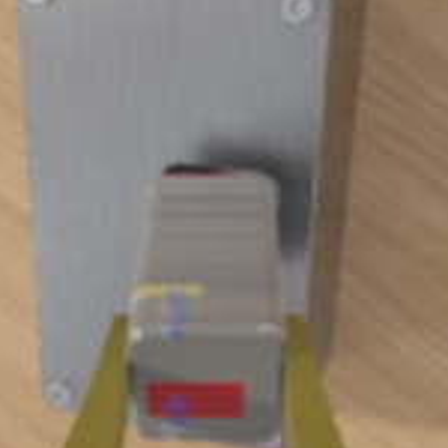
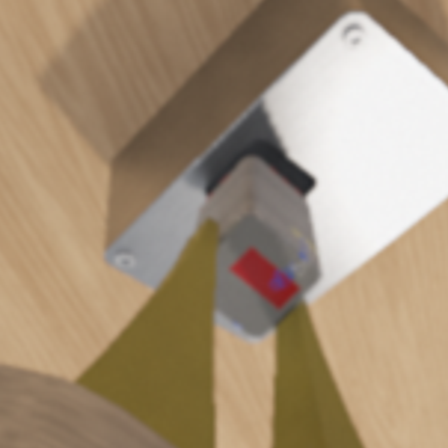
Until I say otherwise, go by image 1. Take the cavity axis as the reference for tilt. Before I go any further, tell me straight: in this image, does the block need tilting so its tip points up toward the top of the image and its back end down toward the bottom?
No
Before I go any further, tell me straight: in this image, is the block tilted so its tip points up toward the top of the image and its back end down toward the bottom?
Yes
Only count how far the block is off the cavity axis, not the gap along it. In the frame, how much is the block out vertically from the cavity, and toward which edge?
2.8 mm, toward the top edge
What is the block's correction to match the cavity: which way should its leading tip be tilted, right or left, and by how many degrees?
Right, 17 degrees
